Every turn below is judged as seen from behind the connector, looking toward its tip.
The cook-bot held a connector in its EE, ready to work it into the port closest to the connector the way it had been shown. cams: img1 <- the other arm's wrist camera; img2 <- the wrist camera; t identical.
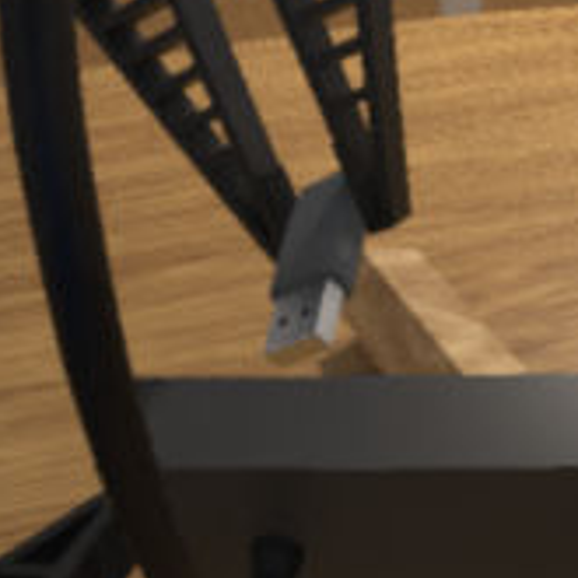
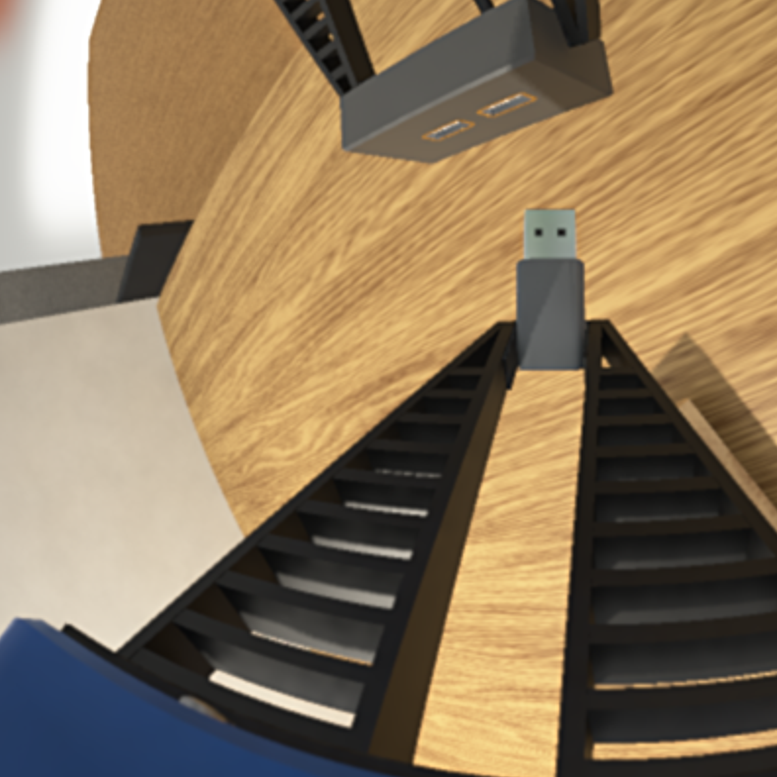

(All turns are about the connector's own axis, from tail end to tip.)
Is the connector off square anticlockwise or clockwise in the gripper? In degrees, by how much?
clockwise, 5.1°

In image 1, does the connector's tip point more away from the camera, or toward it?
toward
